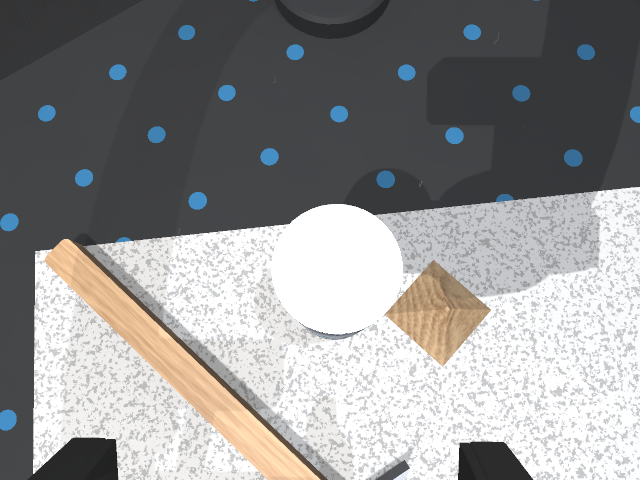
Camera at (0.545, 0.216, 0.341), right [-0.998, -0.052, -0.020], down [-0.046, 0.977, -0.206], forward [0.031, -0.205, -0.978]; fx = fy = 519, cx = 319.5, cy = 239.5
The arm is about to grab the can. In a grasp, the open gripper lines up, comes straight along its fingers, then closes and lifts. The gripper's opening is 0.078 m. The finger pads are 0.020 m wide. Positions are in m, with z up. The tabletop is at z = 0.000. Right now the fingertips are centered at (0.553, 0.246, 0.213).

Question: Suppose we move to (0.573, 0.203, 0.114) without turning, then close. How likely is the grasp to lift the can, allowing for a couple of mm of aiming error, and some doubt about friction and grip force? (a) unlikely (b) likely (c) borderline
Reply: a

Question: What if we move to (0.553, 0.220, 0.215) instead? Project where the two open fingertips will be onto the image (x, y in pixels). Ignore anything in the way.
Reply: (130, 364) and (458, 367)

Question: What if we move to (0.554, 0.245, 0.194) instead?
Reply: (145, 458) and (438, 461)

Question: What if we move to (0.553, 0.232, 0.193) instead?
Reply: (154, 406) and (439, 409)

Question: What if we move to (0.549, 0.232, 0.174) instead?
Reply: (189, 402) and (441, 404)

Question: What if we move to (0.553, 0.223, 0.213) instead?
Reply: (131, 378) and (457, 380)

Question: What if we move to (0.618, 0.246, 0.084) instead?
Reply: (92, 404) and (254, 406)
